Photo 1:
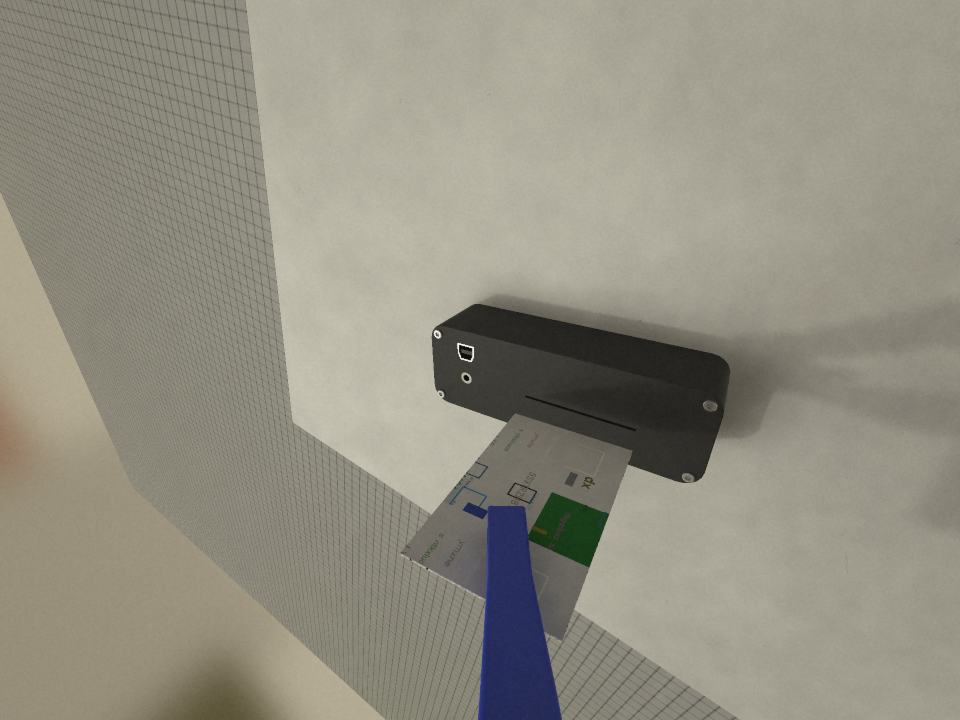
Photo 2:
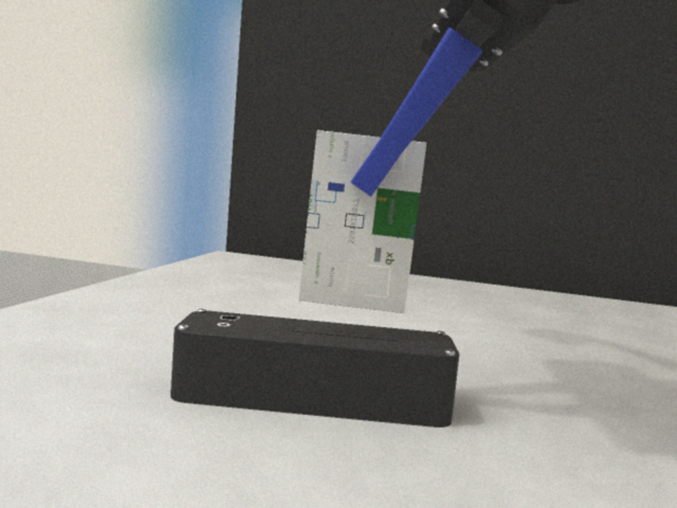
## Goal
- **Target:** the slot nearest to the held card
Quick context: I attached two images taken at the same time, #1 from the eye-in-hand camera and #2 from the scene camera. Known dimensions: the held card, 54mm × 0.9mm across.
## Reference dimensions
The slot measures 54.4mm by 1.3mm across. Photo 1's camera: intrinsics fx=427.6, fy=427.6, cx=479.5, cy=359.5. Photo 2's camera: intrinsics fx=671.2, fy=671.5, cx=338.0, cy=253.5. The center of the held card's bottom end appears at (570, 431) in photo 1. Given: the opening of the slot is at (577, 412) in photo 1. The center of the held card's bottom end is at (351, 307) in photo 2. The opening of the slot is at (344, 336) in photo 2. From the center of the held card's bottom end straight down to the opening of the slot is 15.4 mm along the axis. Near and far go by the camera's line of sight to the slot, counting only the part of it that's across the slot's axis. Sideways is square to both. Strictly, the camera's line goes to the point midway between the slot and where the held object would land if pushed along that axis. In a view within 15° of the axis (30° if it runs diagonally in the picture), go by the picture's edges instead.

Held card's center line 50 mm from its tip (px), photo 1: (524, 509)
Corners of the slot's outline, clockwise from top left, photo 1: (526, 395), (633, 428), (633, 430), (526, 397)
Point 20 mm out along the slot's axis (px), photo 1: (561, 435)
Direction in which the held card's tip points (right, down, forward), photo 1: [0.49, -0.42, 0.76]
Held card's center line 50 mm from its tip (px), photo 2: (363, 209)
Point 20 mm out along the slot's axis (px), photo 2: (347, 297)
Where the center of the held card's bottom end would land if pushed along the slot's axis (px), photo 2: (348, 336)
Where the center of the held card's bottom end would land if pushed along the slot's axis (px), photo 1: (581, 413)

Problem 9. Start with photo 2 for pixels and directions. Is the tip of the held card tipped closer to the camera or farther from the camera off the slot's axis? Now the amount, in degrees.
Farther, 0.3°

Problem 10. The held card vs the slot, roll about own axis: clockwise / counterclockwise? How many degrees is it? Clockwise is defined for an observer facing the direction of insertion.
Clockwise, 0.3°
